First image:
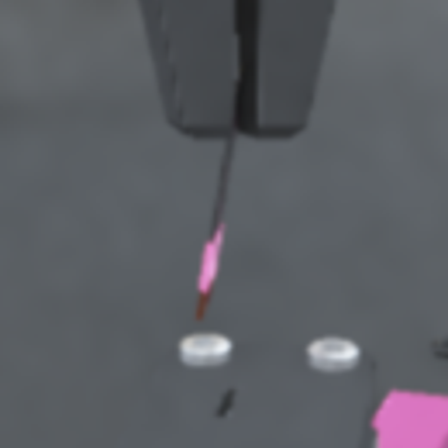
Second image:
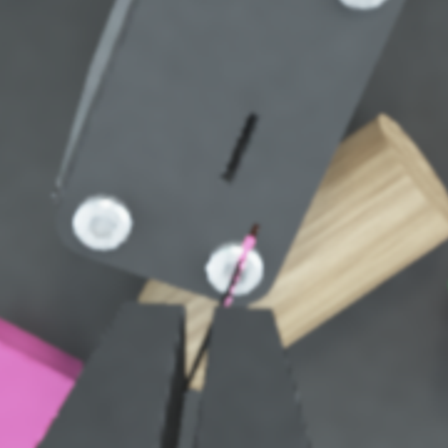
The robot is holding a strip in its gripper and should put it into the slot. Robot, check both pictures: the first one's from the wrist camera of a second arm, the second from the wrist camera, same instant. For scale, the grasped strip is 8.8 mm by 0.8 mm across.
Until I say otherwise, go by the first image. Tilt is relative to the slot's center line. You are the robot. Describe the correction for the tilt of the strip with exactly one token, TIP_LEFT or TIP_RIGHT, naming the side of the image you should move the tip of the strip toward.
TIP_RIGHT
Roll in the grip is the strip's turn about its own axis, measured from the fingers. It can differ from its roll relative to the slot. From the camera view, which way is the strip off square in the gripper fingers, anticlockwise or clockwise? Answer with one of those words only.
clockwise
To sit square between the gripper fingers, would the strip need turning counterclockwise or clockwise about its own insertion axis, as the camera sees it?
Counterclockwise
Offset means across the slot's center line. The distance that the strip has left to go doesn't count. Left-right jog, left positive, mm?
-2.5 mm
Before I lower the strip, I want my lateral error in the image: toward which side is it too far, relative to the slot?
The left.
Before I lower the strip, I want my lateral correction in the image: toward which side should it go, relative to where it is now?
The right.
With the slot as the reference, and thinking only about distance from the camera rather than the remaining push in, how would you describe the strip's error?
Further from the camera than the target
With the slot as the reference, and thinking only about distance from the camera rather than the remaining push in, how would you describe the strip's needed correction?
Closer to the camera
